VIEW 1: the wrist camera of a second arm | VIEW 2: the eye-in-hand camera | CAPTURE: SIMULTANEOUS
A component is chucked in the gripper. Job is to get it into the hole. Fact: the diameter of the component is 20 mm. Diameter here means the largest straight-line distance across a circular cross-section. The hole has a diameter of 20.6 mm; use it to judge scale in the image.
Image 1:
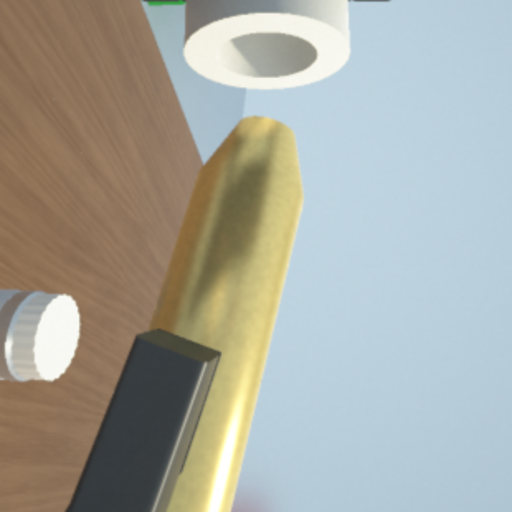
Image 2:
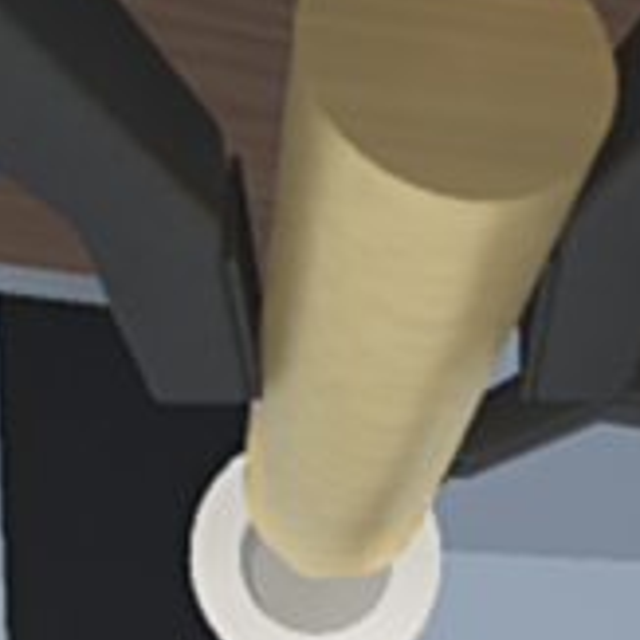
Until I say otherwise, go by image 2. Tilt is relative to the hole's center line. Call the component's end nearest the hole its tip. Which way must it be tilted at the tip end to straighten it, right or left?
right

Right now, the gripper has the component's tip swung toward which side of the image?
Left

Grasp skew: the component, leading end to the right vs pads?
no

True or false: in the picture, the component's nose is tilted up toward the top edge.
False

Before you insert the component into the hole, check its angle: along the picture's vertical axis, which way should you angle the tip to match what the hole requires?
Up
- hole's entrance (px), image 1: [266, 57]
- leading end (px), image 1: [266, 131]
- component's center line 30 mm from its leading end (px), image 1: [224, 283]
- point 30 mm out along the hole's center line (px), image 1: [268, 203]
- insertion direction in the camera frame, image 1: [-0.01, -0.98, 0.20]
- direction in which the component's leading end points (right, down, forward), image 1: [0.25, -0.91, 0.34]
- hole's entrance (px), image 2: [316, 557]
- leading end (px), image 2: [322, 535]
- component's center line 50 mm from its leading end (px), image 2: [398, 268]
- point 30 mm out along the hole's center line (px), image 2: [298, 511]
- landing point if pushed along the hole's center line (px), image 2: [329, 557]
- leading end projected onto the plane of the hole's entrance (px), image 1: [266, 53]
